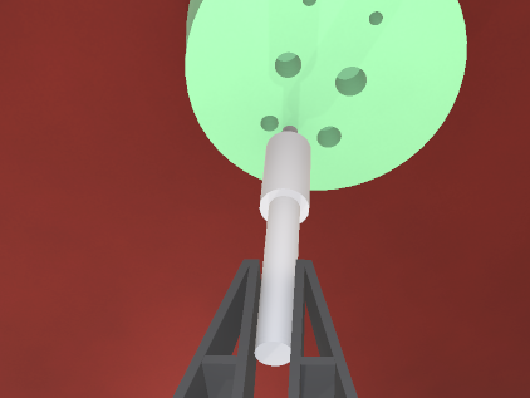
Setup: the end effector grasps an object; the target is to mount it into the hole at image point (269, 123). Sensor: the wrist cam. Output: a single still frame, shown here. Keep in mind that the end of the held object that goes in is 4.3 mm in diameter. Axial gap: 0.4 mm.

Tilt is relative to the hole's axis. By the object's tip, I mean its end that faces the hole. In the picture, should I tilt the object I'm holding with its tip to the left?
Yes

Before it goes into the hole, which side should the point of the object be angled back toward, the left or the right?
It should be angled back toward the left.

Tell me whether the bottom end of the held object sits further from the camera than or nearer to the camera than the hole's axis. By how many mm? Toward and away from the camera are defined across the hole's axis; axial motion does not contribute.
Further, 3.2 mm

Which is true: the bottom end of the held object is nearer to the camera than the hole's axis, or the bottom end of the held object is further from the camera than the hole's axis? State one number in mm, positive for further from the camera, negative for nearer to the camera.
3.2
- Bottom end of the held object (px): (289, 131)
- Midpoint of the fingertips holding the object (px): (278, 277)
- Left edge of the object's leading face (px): (282, 132)
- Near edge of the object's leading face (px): (289, 124)
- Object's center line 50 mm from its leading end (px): (280, 258)
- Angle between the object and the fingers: 0°
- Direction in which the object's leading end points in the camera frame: [0.02, -0.73, 0.69]
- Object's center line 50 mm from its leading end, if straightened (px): (310, 256)
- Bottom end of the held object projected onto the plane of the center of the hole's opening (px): (289, 131)
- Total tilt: 8°
